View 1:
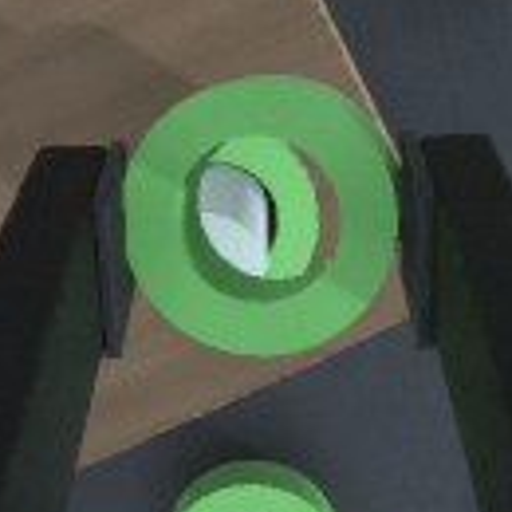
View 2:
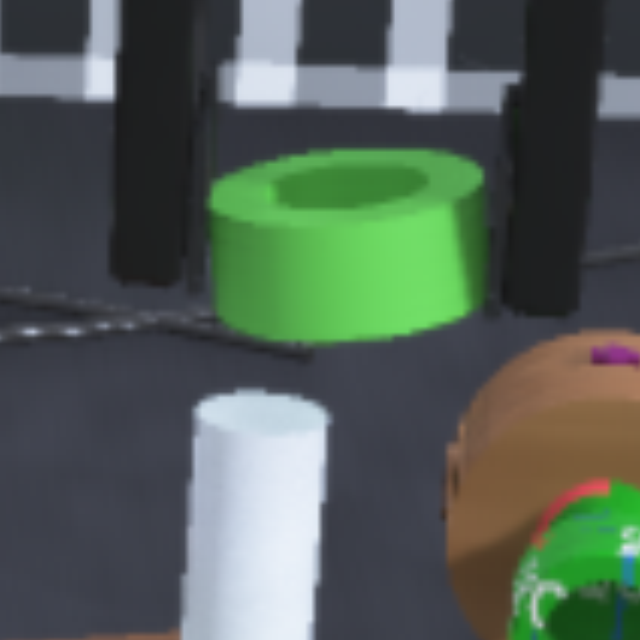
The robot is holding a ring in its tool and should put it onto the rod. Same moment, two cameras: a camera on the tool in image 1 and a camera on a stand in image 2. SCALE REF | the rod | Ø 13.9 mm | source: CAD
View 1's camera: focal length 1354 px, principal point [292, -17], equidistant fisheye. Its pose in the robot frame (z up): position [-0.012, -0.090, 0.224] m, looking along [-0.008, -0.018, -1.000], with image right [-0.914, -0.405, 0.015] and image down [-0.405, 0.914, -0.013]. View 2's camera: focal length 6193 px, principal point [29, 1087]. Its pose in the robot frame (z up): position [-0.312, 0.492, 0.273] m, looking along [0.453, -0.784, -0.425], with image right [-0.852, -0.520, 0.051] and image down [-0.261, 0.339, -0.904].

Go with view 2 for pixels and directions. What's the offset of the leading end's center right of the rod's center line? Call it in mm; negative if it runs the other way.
+8.8

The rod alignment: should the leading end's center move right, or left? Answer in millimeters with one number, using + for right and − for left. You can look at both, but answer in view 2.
-8.8

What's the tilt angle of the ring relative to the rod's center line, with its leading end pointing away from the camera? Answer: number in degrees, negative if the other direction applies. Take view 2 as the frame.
-1

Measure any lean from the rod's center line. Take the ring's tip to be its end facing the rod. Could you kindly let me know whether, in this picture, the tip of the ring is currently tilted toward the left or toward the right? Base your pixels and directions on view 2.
The tip is tilted toward the right.

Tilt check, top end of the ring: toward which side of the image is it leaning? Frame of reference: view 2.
Left

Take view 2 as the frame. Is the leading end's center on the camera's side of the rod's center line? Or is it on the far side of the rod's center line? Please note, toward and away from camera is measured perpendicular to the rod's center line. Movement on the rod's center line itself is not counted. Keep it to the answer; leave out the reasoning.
Far side

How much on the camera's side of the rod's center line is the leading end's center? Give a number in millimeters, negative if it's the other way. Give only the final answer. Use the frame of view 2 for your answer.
-9.2
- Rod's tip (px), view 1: [207, 269]
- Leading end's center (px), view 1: [274, 202]
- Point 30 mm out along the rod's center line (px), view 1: [193, 327]
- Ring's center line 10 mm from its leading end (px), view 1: [260, 216]
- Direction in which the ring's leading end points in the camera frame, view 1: [0.13, 0.02, 0.99]
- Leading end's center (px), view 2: [353, 301]
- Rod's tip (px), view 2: [262, 413]
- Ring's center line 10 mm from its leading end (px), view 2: [346, 211]
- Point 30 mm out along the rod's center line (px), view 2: [281, 140]
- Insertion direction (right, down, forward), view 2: [-0.05, 0.90, 0.42]
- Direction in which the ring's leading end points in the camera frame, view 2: [0.10, 0.91, 0.40]
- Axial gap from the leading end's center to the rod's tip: 10.1 mm
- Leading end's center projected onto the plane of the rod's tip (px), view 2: [346, 391]
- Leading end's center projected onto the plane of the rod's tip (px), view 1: [274, 190]
